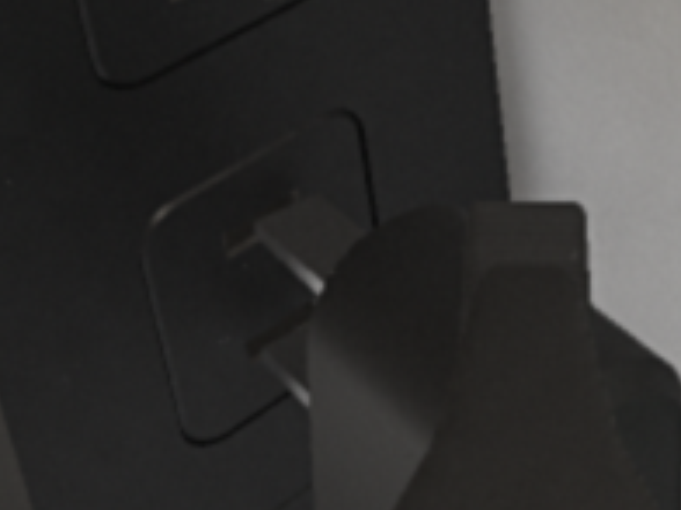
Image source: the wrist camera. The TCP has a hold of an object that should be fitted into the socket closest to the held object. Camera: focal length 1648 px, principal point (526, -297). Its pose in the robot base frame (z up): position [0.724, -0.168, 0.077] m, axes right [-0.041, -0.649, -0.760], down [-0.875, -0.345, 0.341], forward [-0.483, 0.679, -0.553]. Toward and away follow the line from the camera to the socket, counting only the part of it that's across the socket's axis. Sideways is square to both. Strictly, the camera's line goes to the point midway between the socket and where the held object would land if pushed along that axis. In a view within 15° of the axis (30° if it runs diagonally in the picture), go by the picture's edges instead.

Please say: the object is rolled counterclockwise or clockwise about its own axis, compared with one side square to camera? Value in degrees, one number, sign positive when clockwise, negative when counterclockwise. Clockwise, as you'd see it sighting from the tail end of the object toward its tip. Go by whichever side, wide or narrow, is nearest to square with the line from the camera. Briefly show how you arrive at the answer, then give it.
Across its tip, its midline runs from (256, 290) to (319, 260)
Square to the camera, that would run from (263, 305) to (313, 246)
So it's rolled about 34° clockwise
So: 34
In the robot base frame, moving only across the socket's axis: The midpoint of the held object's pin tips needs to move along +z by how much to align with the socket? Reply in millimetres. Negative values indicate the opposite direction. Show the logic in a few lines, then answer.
Move toward the bottom of the picture ≈ 1.0 mm, along [-0.40, -0.02, 0.92]
Move to the far side ≈ 0.7 mm, along [-0.92, -0.05, -0.40]
z: 1.0 × 0.92 + 0.7 × -0.4 = 0.6 mm
So: 0.6
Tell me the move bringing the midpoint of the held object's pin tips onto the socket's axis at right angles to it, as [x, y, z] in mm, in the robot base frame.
[-1.0, -0.1, 0.7]
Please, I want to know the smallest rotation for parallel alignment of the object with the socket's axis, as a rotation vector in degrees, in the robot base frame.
[0, 0, -4]
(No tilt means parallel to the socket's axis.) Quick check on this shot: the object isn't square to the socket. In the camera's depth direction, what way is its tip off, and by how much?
Away from the camera, 3°
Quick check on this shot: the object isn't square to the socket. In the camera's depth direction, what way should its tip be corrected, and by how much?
Toward the camera, 3°
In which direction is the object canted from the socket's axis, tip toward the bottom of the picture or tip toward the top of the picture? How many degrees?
1° down
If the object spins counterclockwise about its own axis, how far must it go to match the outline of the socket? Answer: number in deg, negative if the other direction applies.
9
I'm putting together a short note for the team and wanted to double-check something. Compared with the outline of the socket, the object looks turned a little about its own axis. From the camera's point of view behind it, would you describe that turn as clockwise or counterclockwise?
Clockwise
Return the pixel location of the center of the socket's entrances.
(273, 278)
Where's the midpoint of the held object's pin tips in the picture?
(288, 275)
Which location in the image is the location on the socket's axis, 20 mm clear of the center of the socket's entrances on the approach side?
(410, 415)
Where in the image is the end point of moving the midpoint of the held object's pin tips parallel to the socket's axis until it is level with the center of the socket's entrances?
(278, 265)
